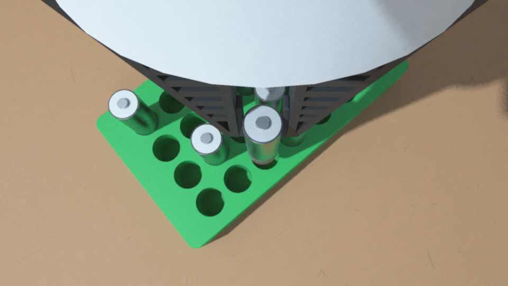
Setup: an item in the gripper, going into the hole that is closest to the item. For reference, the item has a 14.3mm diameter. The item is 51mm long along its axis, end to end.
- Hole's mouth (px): x=265, y=155
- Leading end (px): x=262, y=149
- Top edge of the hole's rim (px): x=264, y=141
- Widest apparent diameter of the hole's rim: 28 px
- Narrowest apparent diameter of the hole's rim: 28 px
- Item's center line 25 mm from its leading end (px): x=262, y=138
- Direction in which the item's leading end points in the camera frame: [0.02, 0.20, 0.98]
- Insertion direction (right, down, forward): [0.02, 0.20, 0.98]
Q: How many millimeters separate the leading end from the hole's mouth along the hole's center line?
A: Unclear from nearly end-on: roughly 14 to 35 mm. A look from the side would help.
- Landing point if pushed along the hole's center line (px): x=262, y=155
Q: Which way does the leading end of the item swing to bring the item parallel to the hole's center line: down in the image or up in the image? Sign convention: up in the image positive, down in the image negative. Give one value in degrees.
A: 0
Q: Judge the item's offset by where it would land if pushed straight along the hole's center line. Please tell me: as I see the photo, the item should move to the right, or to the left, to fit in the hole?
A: To the right
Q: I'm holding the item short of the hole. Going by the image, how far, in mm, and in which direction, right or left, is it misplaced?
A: 1.2 mm, left
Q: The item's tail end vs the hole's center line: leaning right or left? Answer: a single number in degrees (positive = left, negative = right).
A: 0
